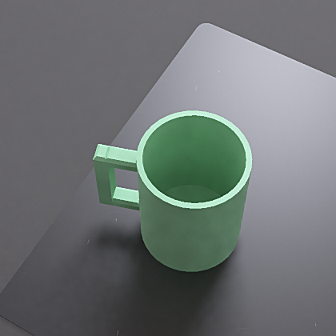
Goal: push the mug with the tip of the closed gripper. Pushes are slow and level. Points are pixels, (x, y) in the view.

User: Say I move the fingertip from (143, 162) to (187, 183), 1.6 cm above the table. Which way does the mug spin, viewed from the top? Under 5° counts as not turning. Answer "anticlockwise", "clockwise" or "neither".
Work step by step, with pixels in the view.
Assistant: In the view, it goes mostly right.
The center of mass is at (182, 196). Projected to the push's height, it's at (181, 213).
The push's line passes above the center of mass.
Pushing right, above the center of mass, turns it clockwise.
Answer: clockwise
